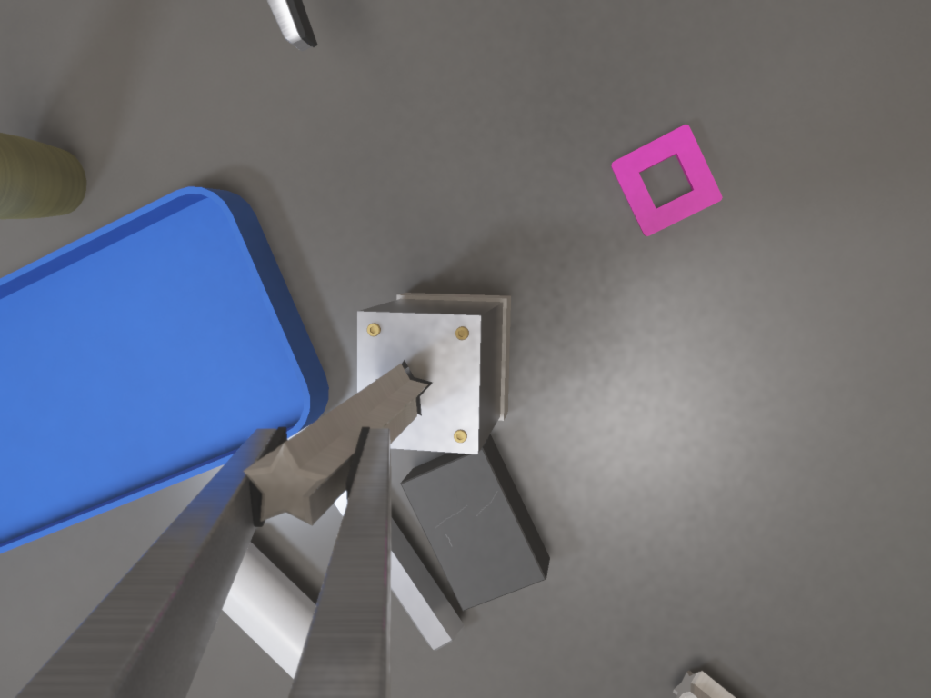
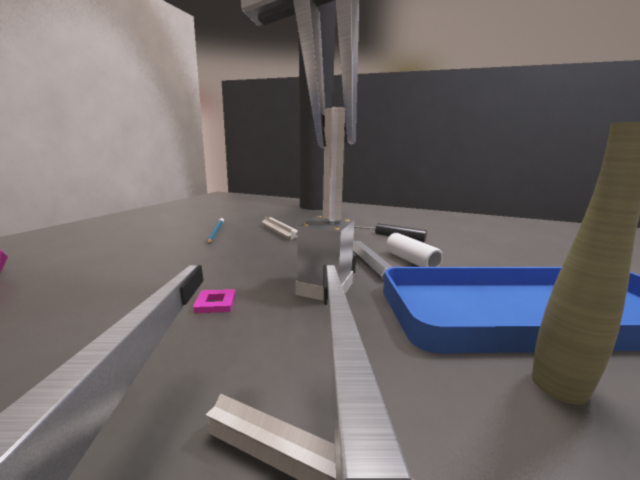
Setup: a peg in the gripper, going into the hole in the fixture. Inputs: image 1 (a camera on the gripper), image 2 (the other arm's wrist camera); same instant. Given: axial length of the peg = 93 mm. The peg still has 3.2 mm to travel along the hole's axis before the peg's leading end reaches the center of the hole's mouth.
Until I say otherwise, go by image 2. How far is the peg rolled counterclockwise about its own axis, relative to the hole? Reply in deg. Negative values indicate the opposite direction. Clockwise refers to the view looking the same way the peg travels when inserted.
0
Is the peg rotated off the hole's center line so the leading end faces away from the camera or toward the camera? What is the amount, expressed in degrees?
Toward, 1°
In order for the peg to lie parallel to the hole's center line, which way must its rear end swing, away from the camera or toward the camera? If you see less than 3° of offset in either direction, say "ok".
ok
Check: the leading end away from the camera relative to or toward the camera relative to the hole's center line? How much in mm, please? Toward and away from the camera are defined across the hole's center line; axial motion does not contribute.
0 mm
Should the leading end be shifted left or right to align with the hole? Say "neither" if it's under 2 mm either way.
neither
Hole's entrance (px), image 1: (404, 390)
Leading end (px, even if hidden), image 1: (401, 391)
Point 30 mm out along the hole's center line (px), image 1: (376, 411)
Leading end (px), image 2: (332, 219)
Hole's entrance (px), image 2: (332, 222)
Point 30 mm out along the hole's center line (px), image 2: (334, 189)
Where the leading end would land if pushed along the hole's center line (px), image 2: (332, 222)
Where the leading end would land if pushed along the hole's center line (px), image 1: (404, 389)
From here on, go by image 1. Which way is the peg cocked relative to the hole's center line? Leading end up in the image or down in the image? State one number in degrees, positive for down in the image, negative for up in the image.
-1
